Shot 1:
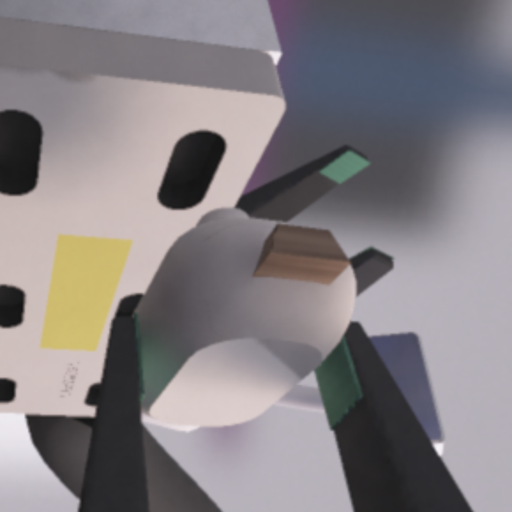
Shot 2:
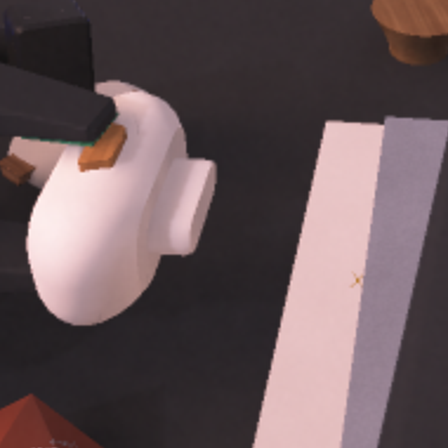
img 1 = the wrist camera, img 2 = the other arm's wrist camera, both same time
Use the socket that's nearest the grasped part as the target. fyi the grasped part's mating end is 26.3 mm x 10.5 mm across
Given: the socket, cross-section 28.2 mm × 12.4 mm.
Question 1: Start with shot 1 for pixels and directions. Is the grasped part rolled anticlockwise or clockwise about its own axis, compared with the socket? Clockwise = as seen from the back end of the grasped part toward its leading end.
Clockwise
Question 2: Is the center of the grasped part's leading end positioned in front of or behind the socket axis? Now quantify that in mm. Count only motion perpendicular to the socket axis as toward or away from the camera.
7.0 mm in front
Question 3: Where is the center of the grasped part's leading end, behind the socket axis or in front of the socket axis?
In front
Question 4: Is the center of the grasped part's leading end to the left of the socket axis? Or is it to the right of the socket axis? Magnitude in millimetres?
1.9 mm right
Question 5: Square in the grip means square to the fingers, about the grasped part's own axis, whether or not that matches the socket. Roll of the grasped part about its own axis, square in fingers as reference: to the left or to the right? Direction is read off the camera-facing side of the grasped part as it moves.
Right
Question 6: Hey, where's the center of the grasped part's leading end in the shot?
x=208, y=245
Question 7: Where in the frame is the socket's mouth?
x=190, y=173
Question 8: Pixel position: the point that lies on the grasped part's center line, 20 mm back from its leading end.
x=220, y=331
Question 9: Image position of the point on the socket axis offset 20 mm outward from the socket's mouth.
x=198, y=240
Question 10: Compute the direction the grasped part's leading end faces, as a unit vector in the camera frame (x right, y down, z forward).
[-0.02, -0.84, 0.54]
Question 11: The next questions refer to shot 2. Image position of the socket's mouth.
x=311, y=232
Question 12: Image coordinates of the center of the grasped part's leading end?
x=203, y=206
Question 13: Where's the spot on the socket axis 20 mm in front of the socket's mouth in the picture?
x=223, y=227
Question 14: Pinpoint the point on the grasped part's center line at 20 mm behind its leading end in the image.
x=116, y=201
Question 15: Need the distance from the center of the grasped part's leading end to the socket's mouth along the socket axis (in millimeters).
26.5
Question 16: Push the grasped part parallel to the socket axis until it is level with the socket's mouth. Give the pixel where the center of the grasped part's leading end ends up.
x=316, y=212
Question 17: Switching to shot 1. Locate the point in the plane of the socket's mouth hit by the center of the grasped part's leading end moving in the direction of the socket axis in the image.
x=195, y=151
